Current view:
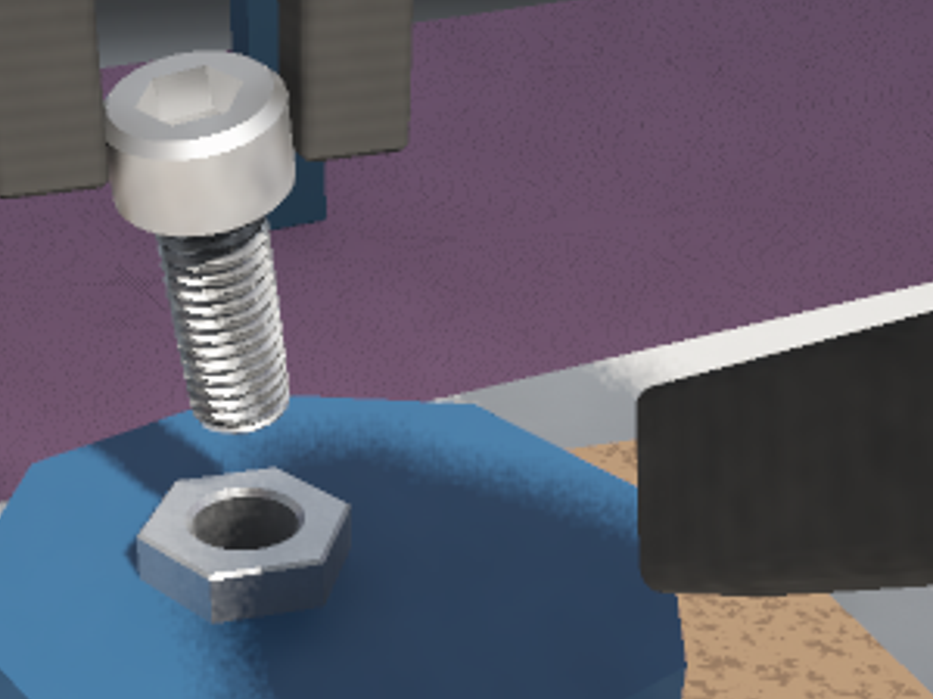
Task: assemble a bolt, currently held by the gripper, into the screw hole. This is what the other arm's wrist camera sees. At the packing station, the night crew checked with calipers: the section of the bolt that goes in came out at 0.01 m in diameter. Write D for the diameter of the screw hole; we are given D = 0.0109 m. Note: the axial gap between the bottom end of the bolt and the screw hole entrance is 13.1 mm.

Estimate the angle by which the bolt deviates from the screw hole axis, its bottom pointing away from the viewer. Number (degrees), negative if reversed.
15

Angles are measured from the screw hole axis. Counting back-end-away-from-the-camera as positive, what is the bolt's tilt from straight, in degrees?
-15 degrees

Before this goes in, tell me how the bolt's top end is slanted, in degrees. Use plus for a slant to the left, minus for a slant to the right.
+5°

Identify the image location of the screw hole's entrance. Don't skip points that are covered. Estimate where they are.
(244, 517)

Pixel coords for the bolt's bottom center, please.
(240, 401)

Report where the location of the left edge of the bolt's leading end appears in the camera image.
(191, 407)

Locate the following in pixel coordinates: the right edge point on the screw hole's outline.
(298, 515)

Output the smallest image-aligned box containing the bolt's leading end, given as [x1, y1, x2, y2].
[192, 368, 289, 436]

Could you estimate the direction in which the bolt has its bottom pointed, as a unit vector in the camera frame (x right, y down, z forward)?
[0.14, 0.68, 0.72]

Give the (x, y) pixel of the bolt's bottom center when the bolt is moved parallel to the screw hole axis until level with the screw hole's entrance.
(245, 516)

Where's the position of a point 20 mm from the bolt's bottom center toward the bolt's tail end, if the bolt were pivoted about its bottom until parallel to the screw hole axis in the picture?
(233, 202)
